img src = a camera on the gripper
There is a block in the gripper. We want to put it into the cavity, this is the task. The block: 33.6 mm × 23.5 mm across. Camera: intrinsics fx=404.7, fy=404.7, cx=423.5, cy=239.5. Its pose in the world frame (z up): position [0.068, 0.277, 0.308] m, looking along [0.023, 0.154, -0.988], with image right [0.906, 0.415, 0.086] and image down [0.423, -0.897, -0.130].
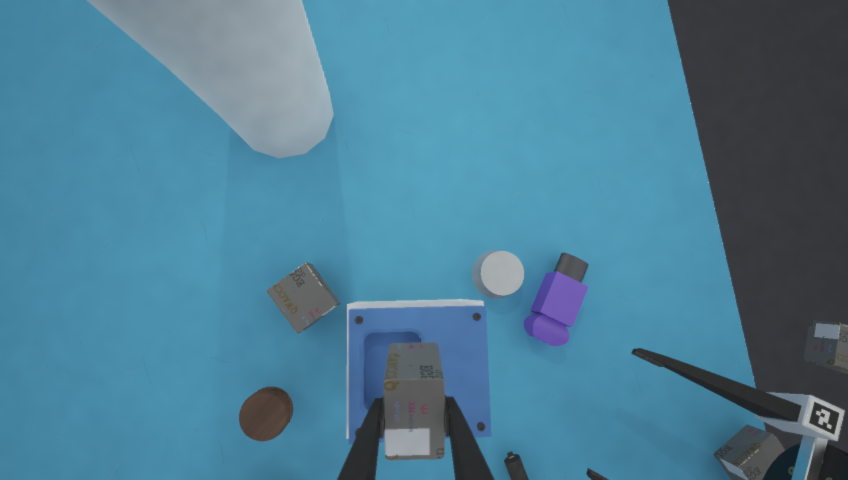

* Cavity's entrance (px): (392, 372)
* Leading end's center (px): (414, 376)
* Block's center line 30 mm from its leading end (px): (414, 410)
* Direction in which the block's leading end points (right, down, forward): [-0.03, -0.13, 0.99]
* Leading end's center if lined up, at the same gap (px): (393, 381)
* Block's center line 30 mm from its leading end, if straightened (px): (418, 391)
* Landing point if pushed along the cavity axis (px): (411, 367)
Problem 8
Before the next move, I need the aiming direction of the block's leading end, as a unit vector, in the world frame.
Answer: [-0.06, 0.26, -0.96]
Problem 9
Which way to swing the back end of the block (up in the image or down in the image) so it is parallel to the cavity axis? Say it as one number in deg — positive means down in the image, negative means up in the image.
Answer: -15
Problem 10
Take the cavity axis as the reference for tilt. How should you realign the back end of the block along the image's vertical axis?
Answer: Tilt it up
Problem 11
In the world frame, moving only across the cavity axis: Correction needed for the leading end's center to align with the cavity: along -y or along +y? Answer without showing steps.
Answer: -y
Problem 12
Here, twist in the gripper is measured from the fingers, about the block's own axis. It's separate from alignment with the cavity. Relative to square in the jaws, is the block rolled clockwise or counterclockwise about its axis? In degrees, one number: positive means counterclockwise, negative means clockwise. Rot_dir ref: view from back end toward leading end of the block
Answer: 0
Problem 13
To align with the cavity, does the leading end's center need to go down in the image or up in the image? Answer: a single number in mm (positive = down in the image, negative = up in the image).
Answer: 2
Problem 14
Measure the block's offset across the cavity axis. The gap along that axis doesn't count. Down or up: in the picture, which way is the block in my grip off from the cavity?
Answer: up
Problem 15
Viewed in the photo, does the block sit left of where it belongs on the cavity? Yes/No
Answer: No
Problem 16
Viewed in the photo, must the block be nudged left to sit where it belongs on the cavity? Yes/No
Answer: Yes
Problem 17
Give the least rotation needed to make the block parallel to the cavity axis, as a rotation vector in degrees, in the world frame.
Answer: [-15, -3, 0]
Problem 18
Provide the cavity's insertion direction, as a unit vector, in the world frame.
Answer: [0.00, 0.00, -1.00]
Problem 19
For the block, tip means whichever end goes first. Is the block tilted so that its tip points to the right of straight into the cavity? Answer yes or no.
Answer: yes
